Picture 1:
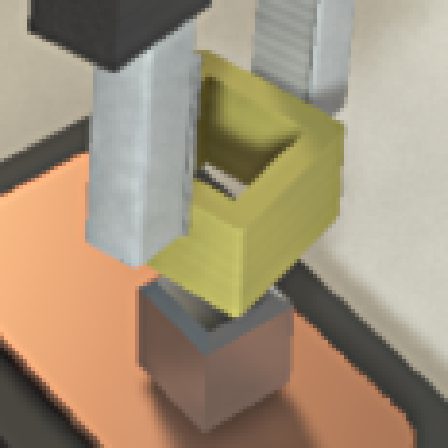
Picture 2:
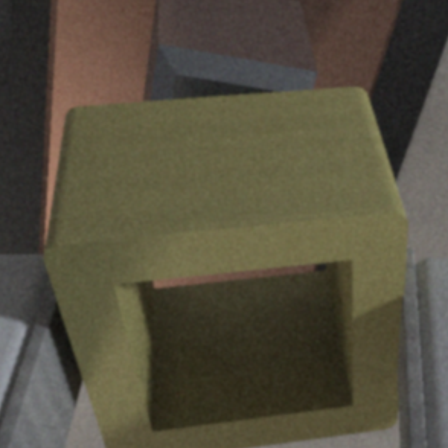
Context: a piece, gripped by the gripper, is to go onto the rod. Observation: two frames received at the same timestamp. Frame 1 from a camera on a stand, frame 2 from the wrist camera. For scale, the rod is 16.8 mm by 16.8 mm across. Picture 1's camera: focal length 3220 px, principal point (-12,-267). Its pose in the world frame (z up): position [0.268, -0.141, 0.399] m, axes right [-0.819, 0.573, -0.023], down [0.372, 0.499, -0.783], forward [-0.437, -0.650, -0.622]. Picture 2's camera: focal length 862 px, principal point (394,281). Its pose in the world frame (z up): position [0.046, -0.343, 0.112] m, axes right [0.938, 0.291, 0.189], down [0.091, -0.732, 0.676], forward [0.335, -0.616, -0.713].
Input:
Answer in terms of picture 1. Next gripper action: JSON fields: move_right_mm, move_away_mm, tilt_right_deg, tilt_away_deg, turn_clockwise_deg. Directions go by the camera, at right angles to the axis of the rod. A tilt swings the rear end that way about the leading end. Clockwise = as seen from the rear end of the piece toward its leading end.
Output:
{"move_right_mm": -0.1, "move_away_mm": -0.1, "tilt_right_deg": 0, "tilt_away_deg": 0, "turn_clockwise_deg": 15}
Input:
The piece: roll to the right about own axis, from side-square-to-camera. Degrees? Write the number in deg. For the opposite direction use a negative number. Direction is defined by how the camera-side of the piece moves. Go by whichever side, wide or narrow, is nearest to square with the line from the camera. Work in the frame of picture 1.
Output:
-35
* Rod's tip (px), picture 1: (215,287)
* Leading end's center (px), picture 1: (218,224)
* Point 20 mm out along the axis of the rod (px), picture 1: (218,195)
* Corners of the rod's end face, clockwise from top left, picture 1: (156,280), (222,243), (275,294), (208,333)
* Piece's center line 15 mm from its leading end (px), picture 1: (220,153)
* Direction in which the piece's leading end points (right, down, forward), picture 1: [0.02, 0.78, 0.62]
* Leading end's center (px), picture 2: (233,212)
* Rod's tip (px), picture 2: (227,135)
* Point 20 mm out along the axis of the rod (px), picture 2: (238,254)
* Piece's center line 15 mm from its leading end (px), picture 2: (243,320)
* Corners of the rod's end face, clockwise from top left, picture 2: (175,74), (297,94), (273,189), (160,175)
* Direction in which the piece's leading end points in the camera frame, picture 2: [-0.19, -0.68, 0.71]
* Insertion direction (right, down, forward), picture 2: [-0.19, -0.68, 0.71]
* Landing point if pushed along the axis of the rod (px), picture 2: (226,135)
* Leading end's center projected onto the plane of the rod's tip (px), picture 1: (216,287)
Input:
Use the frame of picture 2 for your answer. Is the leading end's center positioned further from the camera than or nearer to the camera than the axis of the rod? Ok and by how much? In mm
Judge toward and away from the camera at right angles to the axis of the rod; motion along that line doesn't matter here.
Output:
0 mm
